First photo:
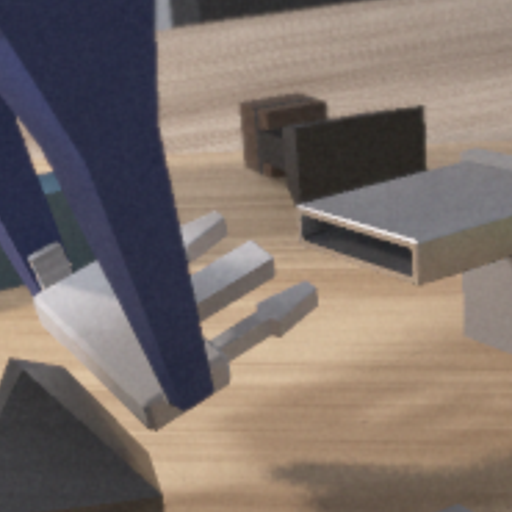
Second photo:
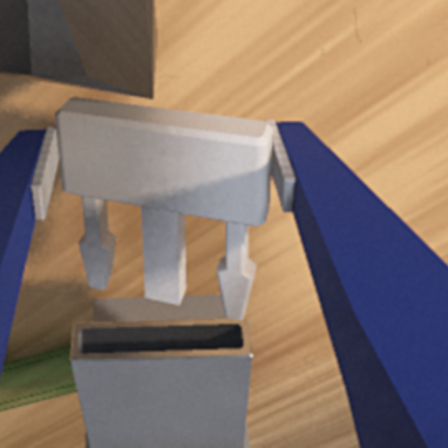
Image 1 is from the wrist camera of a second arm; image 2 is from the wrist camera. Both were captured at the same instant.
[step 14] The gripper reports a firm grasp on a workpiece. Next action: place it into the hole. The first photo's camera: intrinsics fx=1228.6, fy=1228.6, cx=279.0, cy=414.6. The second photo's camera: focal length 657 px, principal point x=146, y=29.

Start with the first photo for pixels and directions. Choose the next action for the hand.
Tilt the workpiece's back end 13.9 deg up in the image and 5.9 deg towards the camera, pivoting on its leading end. Turn it 18.6 deg counterclockwise, as seen from its back end. Move the workpiece 2 mm down in the image and 1 mm towards the camera. Then push it straight in.

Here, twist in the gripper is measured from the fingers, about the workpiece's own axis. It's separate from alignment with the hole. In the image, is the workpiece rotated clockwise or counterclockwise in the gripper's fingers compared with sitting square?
clockwise

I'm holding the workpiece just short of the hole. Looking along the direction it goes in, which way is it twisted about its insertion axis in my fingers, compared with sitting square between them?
Clockwise
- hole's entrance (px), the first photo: x=353, y=244
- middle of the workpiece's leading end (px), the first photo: x=265, y=257
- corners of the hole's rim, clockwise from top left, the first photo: x=300, y=213, x=412, y=248, x=413, y=277, x=302, y=240
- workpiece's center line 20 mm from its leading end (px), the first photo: x=182, y=307
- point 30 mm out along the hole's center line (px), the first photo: x=228, y=280
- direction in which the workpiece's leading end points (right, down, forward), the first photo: [0.78, -0.52, 0.35]
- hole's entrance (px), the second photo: x=160, y=338
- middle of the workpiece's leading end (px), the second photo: x=166, y=294
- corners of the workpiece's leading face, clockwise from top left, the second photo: x=97, y=270, x=247, y=302, x=242, y=321, x=88, y=286
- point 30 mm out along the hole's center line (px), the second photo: x=155, y=258
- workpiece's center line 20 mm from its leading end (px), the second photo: x=163, y=212
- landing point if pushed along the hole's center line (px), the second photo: x=168, y=346
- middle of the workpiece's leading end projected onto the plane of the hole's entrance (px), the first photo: x=348, y=233
